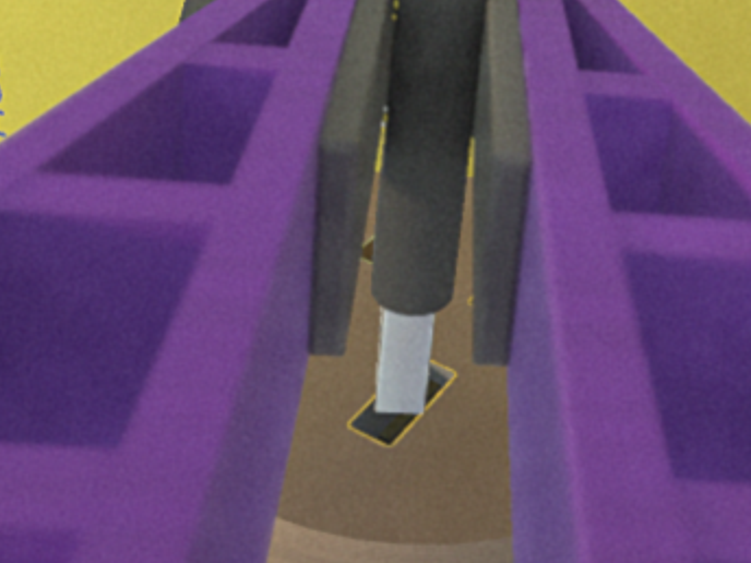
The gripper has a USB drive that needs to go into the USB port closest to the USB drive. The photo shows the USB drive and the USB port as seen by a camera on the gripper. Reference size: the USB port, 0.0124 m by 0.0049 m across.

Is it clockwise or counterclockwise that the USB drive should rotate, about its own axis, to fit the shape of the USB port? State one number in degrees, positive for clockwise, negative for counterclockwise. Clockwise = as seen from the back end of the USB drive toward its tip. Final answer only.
33
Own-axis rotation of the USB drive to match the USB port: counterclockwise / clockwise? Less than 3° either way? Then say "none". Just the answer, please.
Clockwise
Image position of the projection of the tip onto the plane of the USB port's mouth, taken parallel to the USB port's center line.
(394, 433)
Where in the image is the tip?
(400, 370)
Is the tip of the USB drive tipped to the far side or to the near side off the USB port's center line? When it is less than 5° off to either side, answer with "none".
none
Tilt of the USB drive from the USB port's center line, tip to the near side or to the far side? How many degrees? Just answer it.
Near side, 1°
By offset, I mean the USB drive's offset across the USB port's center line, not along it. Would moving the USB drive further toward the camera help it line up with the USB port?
No
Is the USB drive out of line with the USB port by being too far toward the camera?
Yes
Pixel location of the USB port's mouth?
(404, 398)
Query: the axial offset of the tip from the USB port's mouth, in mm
7.4 mm
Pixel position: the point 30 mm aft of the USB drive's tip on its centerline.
(431, 82)
